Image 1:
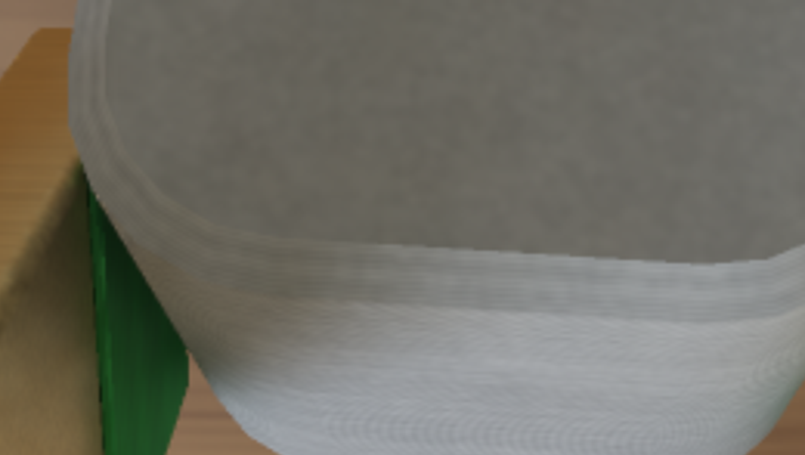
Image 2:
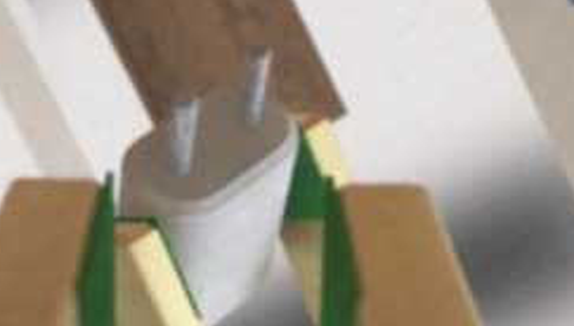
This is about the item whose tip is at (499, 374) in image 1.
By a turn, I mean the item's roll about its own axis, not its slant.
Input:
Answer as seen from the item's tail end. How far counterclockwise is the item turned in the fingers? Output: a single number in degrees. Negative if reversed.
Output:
-3.0
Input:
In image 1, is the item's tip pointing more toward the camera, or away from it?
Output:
away
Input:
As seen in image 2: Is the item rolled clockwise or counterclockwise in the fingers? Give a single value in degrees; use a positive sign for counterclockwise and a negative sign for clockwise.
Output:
3.0
